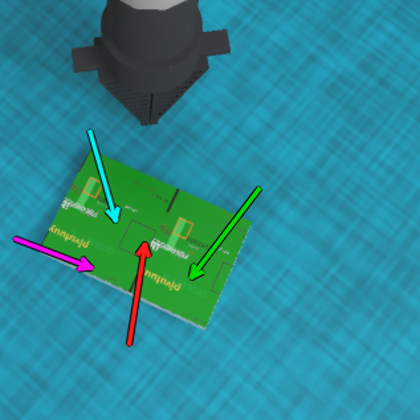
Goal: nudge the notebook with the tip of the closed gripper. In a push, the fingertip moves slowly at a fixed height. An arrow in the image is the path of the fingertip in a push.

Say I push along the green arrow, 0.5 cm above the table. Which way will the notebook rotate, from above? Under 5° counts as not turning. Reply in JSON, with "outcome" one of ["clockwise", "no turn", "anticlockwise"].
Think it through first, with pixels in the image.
The push goes from (259, 188) to (191, 277).
In the image, it goes mostly down.
The center of mass is at (145, 237).
The push's line passes right of the center of mass.
Pushing down, right of the center of mass, turns it clockwise.
Answer: {"outcome": "clockwise"}
